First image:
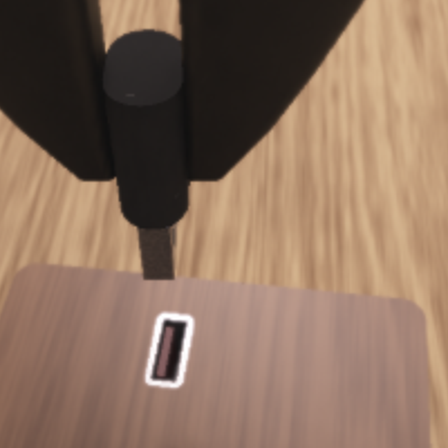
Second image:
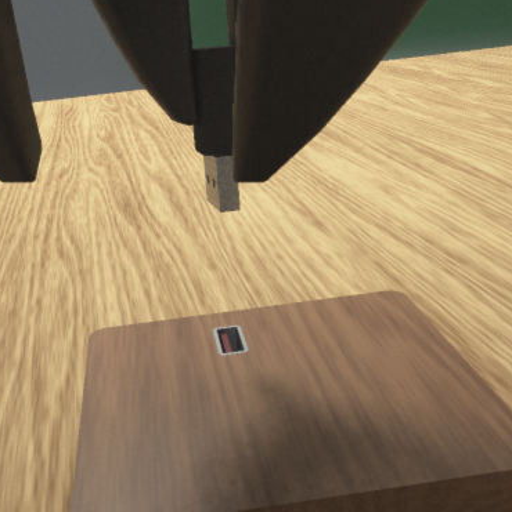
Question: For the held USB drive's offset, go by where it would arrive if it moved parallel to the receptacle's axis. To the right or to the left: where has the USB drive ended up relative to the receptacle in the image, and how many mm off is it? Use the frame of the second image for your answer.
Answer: To the right, 1.3 mm
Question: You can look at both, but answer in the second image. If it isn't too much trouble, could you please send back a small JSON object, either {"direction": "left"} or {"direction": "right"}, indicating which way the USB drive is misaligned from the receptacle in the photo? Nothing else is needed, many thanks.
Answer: {"direction": "right"}
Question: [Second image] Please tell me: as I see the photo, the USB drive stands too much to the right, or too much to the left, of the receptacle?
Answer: Too much to the right
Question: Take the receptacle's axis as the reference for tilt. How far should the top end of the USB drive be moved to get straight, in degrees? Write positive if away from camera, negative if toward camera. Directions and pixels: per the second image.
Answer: -3°
